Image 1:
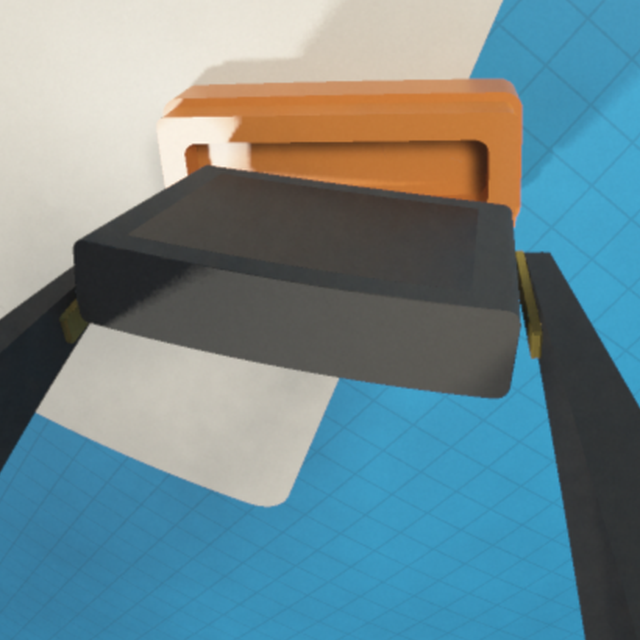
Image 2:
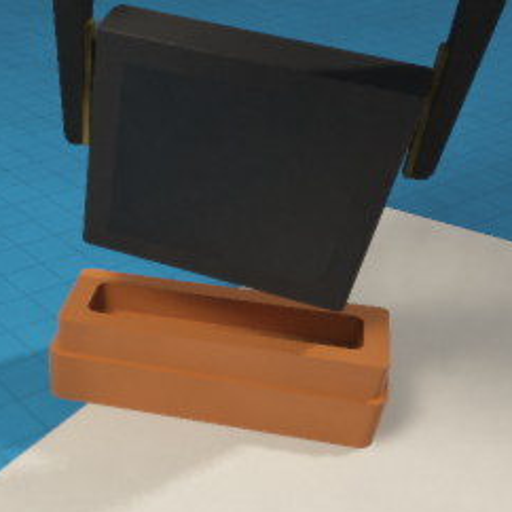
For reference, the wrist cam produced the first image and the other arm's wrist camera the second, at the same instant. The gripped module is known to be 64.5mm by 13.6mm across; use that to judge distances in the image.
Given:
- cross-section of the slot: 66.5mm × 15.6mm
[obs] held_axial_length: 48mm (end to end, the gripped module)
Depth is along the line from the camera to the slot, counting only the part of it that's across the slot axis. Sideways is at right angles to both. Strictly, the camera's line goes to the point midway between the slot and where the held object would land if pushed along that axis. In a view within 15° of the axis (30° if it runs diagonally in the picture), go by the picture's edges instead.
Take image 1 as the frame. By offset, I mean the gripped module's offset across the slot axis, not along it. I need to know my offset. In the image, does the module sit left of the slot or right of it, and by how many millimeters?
Right of it, 5.9 mm
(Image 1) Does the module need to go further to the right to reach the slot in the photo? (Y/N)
N
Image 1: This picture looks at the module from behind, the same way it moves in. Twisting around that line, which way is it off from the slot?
Clockwise.
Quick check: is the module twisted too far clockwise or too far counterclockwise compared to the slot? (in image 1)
clockwise
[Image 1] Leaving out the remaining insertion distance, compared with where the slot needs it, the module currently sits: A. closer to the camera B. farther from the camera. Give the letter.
B
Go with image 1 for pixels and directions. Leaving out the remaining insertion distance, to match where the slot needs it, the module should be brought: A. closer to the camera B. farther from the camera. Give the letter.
A
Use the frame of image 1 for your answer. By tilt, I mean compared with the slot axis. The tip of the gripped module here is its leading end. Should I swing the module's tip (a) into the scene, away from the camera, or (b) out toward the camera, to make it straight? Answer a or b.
b
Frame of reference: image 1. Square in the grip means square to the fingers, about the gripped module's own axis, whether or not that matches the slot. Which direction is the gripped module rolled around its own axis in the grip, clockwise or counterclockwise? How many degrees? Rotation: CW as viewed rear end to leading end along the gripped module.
7° clockwise
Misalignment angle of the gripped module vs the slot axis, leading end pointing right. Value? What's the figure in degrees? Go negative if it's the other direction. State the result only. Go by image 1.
7
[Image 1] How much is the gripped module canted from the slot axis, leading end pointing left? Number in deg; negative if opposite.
-7
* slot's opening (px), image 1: (332, 176)
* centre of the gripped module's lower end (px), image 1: (348, 217)
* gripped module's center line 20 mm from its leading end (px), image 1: (324, 252)
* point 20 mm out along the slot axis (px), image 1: (316, 215)
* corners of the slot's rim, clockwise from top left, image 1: (182, 143), (489, 139), (488, 208), (192, 209)
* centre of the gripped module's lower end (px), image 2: (214, 261)
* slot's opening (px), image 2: (223, 313)
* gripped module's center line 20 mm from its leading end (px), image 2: (231, 183)
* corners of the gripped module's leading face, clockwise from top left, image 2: (99, 213), (352, 281), (342, 314), (79, 241)
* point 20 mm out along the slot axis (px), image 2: (236, 235)
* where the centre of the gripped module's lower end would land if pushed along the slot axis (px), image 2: (208, 302)
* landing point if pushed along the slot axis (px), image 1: (354, 196)
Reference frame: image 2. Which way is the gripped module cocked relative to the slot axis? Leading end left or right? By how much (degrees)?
4° left
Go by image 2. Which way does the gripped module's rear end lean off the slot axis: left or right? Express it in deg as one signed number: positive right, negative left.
4
